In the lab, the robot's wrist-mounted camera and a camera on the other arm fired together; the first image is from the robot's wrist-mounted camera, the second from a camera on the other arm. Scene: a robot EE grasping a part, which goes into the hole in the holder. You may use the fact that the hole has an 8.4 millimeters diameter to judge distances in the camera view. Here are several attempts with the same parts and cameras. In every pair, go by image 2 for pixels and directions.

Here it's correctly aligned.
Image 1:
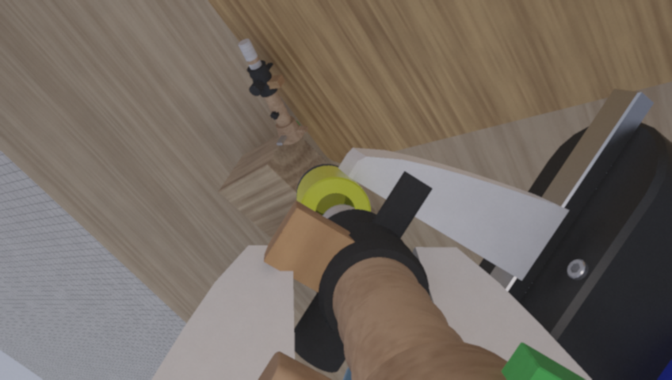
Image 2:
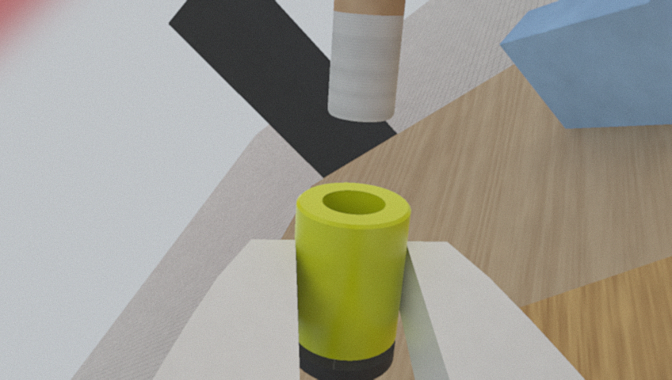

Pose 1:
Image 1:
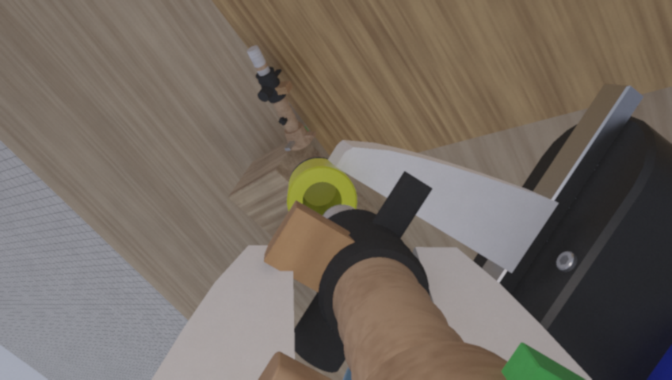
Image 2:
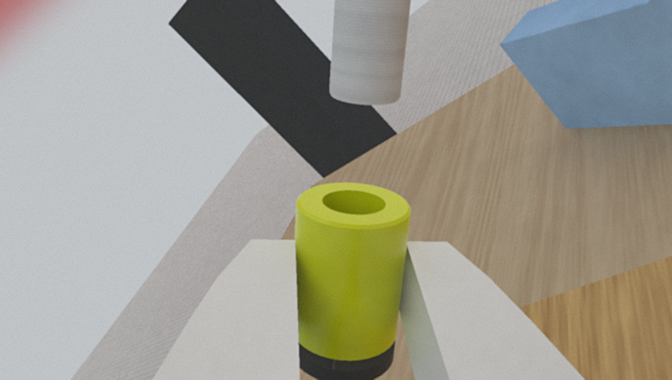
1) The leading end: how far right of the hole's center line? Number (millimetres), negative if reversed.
0.3
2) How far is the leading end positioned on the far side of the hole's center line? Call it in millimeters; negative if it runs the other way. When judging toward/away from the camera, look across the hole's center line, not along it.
-3.7
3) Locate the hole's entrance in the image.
(353, 201)
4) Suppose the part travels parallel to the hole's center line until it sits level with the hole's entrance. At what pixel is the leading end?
(355, 213)
